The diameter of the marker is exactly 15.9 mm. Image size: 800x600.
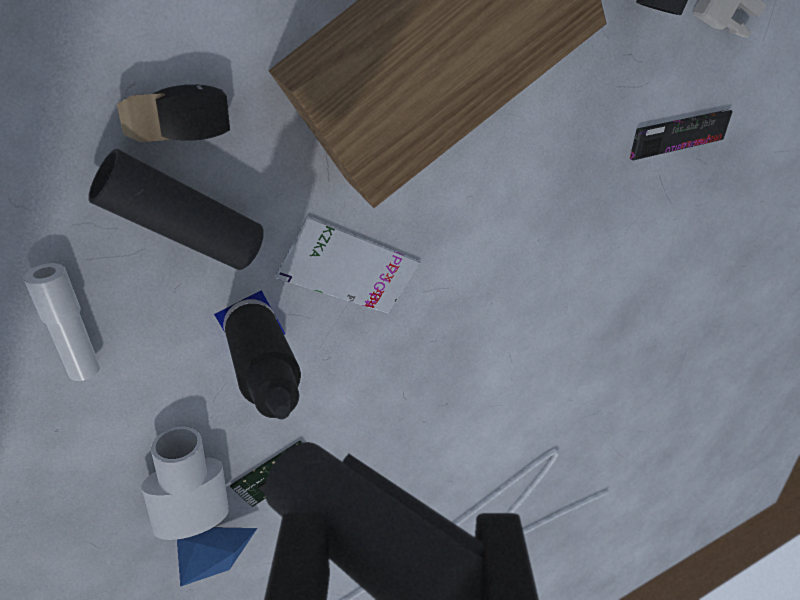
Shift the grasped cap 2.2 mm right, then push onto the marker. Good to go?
Not yet. Swing the grasped cap's rear end 23° left and 7° toward the camera, pivoting on its leading end. Then make that move, and push it straight on.
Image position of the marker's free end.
(282, 412)
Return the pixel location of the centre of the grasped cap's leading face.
(296, 476)
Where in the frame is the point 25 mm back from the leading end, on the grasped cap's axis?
(359, 525)
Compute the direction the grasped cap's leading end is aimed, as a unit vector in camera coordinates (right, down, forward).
[-0.69, -0.25, 0.67]
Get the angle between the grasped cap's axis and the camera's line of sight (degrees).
47
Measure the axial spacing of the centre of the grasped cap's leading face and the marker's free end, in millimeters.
32.2
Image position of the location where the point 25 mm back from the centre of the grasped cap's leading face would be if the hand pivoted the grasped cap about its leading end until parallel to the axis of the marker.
(318, 540)
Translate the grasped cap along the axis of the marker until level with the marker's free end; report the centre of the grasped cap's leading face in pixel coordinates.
(275, 416)
